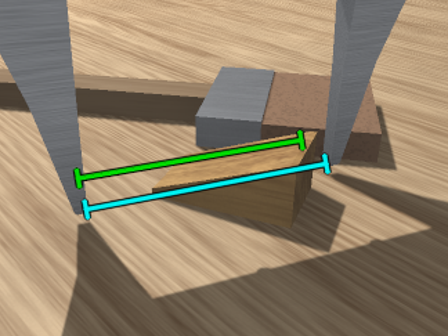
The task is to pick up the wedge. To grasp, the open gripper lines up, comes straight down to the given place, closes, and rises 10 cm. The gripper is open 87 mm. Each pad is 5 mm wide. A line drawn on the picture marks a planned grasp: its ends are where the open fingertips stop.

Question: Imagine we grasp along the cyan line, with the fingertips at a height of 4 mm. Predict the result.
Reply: It's held firmly, and lifts cleanly.
